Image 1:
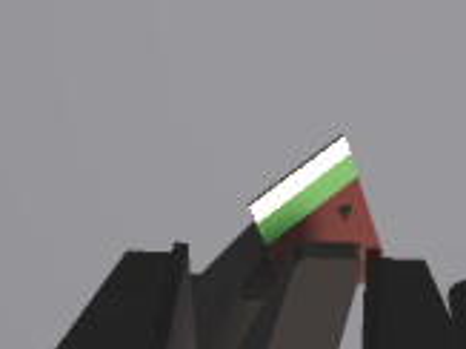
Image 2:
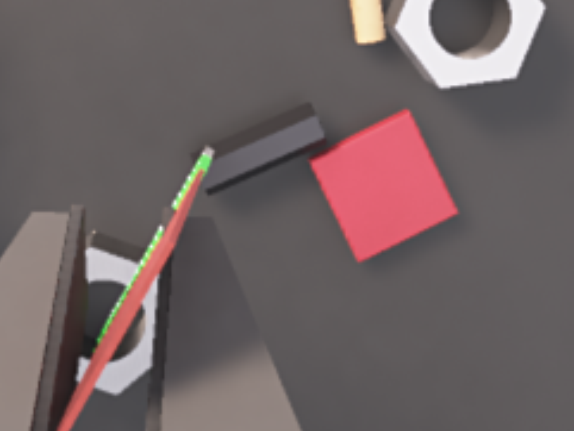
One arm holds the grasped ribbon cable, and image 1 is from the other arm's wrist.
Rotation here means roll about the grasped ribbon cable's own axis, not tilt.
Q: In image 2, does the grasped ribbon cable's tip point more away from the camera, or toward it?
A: Away

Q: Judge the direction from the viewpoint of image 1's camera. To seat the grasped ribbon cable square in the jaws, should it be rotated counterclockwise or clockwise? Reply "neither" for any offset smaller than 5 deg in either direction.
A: Clockwise

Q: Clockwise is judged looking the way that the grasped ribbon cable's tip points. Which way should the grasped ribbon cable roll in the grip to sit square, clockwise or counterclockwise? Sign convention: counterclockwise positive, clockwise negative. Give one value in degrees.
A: 28
